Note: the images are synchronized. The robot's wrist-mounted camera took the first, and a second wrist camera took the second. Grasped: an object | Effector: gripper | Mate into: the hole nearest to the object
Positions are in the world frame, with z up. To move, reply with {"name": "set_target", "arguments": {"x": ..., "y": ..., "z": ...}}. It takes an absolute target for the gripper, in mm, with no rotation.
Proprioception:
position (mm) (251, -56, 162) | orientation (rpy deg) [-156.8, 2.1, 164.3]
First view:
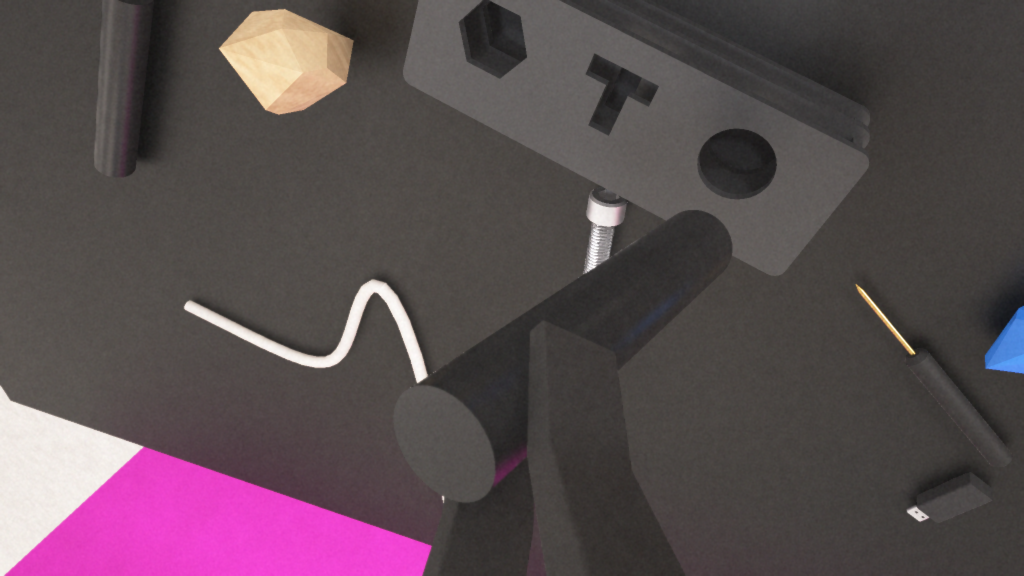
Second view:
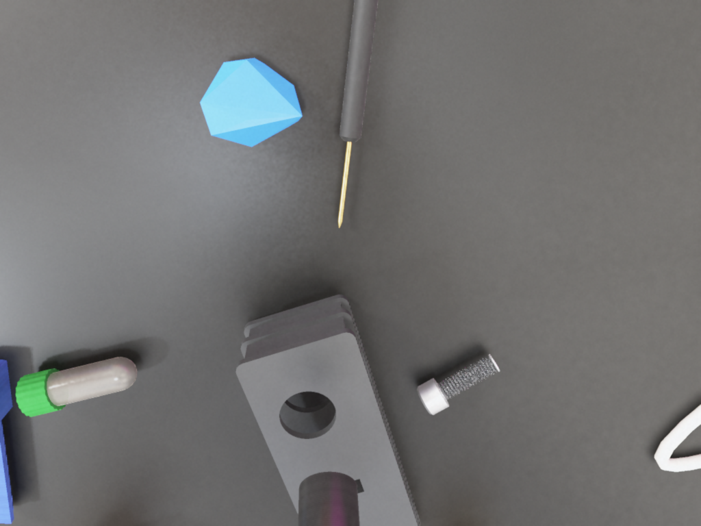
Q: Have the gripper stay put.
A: {"name": "set_target", "arguments": {"x": 251, "y": -56, "z": 162}}
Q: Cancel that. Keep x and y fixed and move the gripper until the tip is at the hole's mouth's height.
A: {"name": "set_target", "arguments": {"x": 251, "y": -56, "z": 119}}
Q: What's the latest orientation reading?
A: [-156.8, 2.1, 164.3]
